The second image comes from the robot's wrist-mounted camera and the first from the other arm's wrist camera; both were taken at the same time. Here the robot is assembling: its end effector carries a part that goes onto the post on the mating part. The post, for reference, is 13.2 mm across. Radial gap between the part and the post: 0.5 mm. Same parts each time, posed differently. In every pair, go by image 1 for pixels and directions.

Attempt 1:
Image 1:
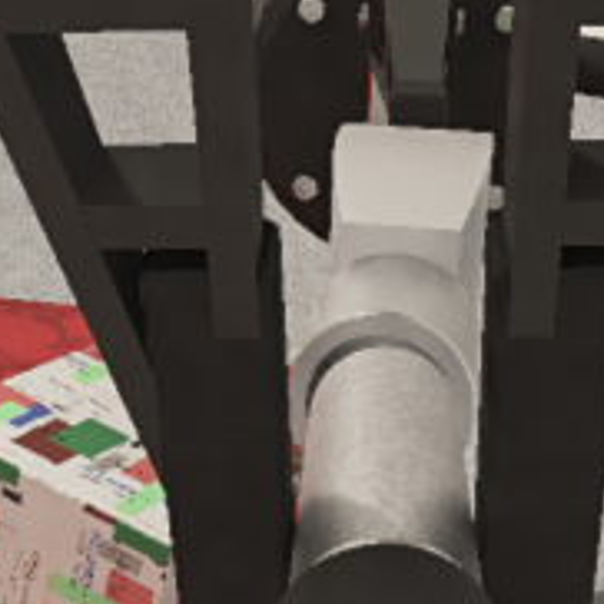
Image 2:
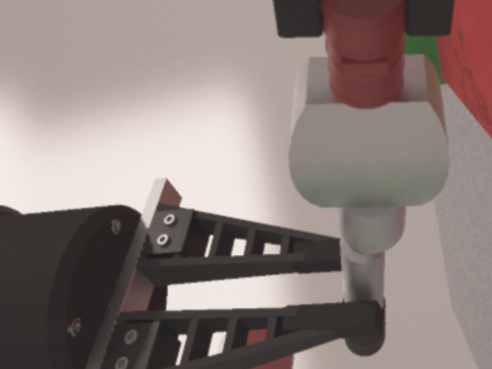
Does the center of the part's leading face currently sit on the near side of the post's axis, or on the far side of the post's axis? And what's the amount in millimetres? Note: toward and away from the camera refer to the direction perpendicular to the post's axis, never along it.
far side, 2.7 mm
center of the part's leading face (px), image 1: (379,405)
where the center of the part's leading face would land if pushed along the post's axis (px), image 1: (379,439)

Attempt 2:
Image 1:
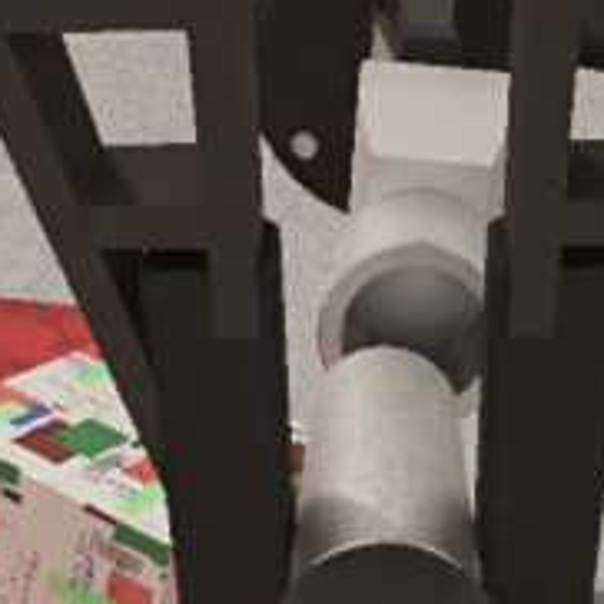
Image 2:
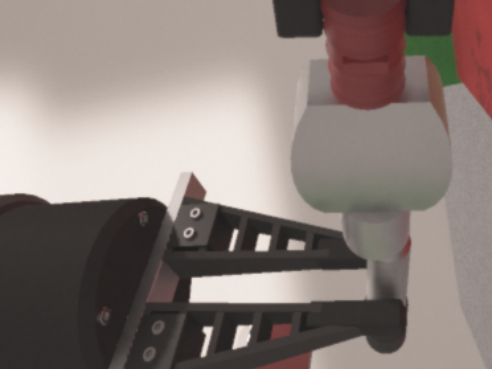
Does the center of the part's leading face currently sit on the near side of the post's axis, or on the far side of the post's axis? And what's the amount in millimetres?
near side, 3.4 mm
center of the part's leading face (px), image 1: (415,338)
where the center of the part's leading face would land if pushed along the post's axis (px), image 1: (417,373)

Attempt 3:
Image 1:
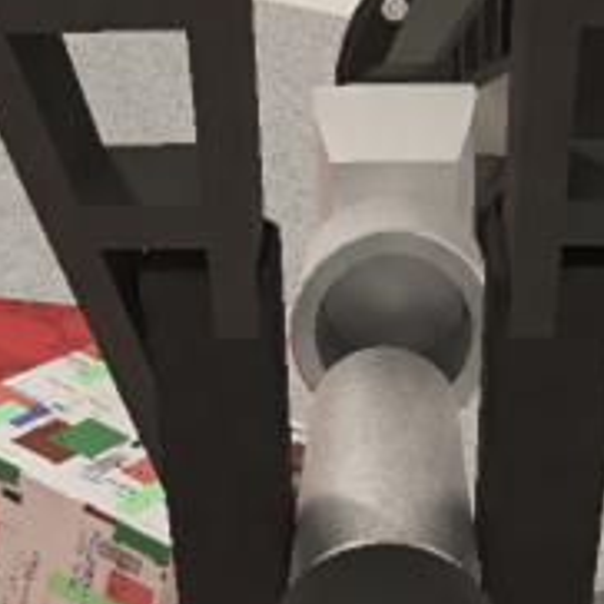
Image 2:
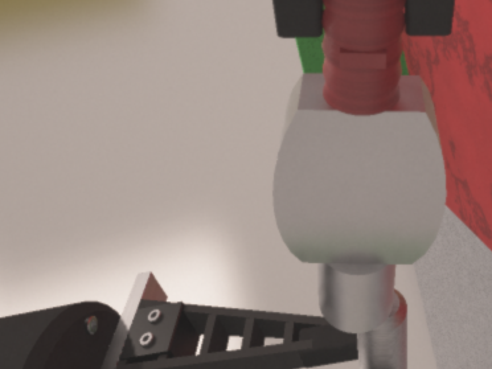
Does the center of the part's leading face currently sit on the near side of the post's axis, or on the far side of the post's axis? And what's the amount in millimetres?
near side, 6.3 mm
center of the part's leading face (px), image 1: (393,333)
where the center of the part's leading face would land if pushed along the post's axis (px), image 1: (393,342)

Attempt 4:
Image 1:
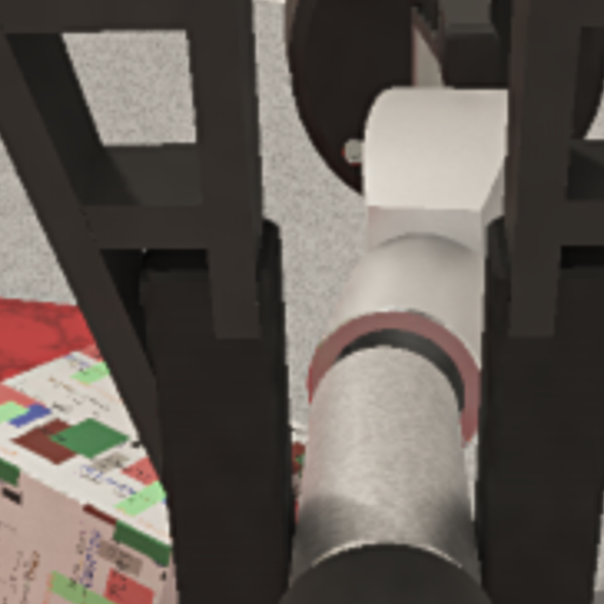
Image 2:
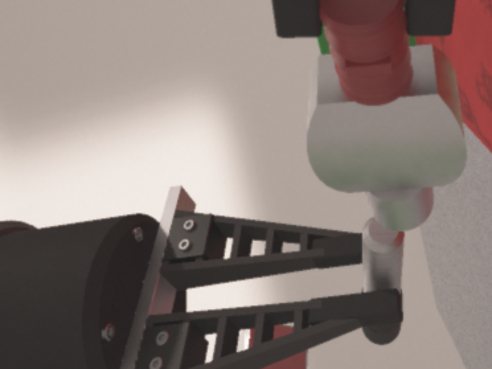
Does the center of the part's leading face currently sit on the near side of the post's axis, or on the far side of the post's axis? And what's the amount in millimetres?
far side, 4.9 mm
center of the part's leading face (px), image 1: (396,393)
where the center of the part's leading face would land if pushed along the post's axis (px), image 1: (397,461)
